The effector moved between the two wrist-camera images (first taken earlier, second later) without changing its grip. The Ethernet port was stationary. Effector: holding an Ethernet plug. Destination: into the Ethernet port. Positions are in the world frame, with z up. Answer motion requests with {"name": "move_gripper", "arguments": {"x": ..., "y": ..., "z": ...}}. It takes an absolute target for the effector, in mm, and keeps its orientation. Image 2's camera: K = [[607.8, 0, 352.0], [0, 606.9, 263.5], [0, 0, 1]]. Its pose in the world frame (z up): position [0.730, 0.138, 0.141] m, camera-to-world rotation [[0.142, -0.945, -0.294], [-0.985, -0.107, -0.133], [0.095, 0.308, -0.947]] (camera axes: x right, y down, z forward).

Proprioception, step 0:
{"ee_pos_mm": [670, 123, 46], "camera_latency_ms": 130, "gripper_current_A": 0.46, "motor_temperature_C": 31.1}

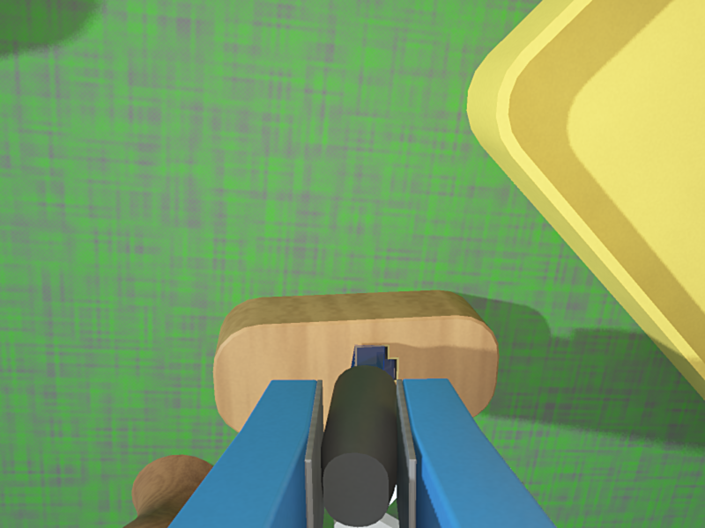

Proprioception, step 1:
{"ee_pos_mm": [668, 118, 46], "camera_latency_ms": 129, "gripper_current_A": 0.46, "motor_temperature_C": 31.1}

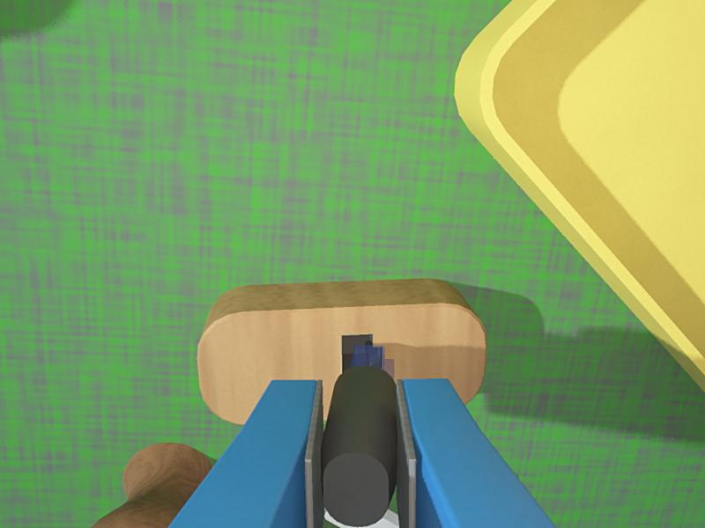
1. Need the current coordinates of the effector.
[668, 118, 46]

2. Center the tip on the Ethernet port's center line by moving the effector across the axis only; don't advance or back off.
{"name": "move_gripper", "arguments": {"x": 669, "y": 121, "z": 46}}

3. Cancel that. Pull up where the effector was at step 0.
[670, 123, 46]
